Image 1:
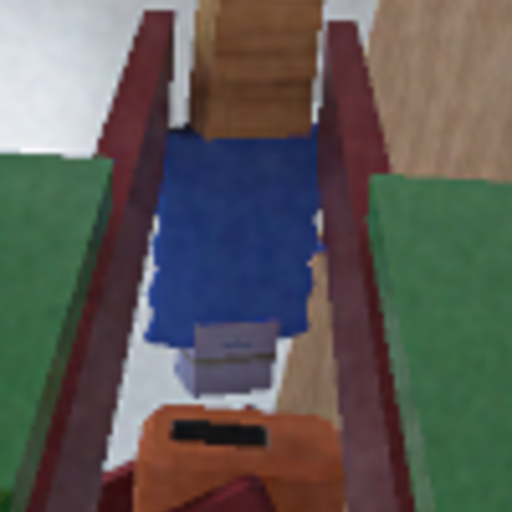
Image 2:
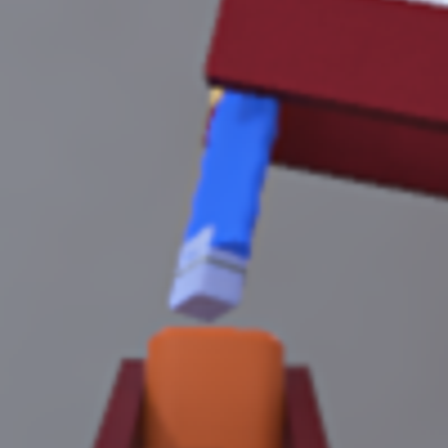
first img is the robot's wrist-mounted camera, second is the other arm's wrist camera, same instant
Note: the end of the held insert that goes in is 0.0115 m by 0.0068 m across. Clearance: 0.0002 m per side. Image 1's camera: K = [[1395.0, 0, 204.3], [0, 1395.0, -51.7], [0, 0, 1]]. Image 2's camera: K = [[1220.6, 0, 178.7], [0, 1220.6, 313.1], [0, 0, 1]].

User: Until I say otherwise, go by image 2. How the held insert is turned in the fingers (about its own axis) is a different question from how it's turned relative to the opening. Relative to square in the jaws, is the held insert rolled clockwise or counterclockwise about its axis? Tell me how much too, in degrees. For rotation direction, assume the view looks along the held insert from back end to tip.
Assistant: counterclockwise, 21.9 deg

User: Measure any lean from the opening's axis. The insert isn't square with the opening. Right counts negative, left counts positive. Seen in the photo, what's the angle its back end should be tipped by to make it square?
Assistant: 9.1°

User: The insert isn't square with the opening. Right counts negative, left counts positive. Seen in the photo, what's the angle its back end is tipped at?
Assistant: -9.1°

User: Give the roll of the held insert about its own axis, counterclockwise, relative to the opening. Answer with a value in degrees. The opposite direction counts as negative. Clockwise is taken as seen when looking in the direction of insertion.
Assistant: +22.0

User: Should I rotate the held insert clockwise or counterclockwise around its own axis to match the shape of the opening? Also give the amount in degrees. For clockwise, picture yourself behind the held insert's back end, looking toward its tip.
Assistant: clockwise, 22.0 deg
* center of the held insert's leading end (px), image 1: [223, 381]
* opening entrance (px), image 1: [219, 433]
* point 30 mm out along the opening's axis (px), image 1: [237, 194]
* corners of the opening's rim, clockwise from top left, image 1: [174, 418], [266, 426], [267, 448], [170, 440]
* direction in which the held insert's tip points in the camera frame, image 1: [-0.09, 0.98, 0.20]
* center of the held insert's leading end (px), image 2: [203, 307]
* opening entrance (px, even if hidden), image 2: [225, 345]
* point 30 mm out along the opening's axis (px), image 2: [233, 147]
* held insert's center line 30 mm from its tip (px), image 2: [243, 119]
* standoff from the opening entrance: 5.3 mm
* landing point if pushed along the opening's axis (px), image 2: [201, 344]
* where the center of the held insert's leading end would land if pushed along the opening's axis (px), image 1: [220, 423]
